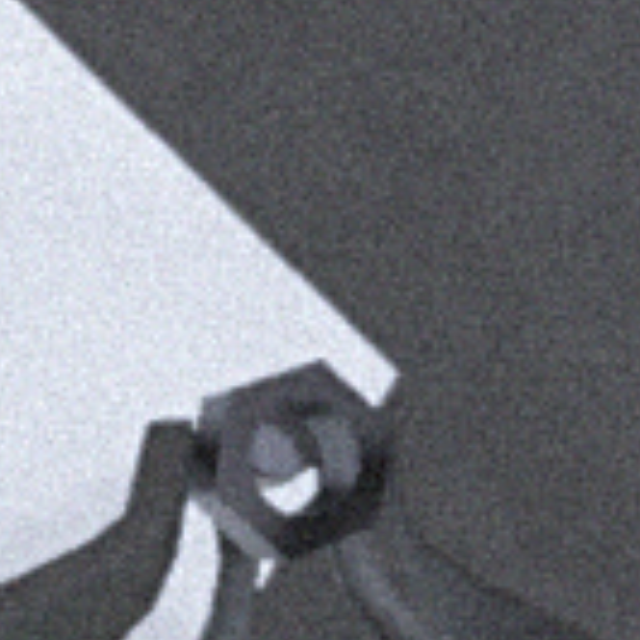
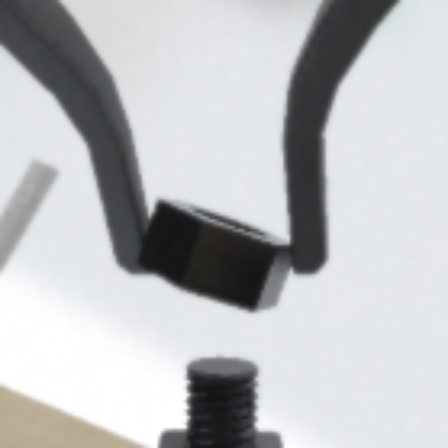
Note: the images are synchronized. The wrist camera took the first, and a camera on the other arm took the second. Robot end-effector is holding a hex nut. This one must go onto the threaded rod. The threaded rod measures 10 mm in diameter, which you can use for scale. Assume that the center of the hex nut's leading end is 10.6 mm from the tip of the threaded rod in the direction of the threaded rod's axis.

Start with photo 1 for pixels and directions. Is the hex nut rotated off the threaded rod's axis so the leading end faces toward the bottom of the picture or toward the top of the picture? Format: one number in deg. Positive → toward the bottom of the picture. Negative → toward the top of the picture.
+3
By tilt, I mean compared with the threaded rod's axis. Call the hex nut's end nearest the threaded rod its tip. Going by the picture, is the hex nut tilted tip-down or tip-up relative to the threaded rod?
tip-down
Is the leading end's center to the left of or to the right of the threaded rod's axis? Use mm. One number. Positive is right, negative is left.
-1
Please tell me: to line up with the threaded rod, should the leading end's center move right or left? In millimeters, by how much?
1 mm right
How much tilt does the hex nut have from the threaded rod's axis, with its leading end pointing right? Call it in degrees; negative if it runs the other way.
-18
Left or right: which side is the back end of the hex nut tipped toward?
Right
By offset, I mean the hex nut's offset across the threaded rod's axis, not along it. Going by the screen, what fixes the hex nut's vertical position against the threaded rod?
Bring it higher
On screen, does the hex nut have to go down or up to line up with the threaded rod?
Up
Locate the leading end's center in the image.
[272, 462]
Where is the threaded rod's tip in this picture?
[281, 432]
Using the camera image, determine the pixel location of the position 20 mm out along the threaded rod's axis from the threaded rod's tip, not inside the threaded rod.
[295, 428]
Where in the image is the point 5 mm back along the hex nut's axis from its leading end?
[291, 459]
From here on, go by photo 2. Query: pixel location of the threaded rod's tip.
[222, 365]
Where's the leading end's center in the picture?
[207, 287]
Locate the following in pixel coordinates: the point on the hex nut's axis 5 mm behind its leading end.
[220, 249]
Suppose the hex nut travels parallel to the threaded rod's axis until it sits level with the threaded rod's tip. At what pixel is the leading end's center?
[206, 370]
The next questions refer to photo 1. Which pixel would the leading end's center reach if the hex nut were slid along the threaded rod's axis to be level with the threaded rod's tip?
[266, 461]
